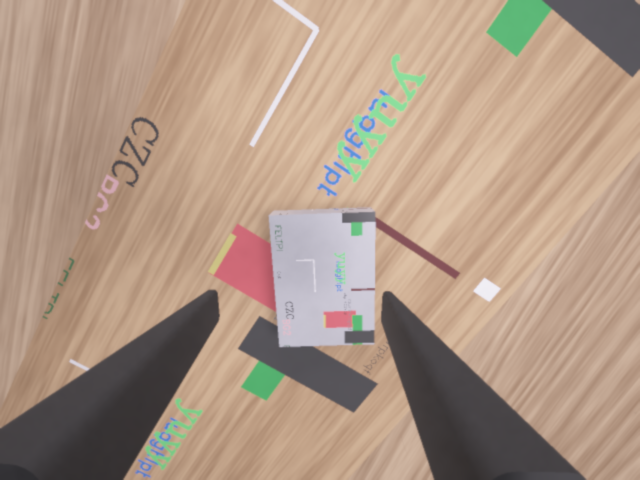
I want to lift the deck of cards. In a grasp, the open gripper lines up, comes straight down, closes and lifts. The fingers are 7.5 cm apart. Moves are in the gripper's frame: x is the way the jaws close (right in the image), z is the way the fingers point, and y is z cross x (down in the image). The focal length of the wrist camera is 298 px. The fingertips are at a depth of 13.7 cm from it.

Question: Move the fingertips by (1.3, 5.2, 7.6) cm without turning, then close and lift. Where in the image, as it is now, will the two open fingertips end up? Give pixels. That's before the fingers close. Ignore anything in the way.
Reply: (275, 320) and (375, 321)

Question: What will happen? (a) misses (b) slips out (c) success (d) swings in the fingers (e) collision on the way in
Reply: c
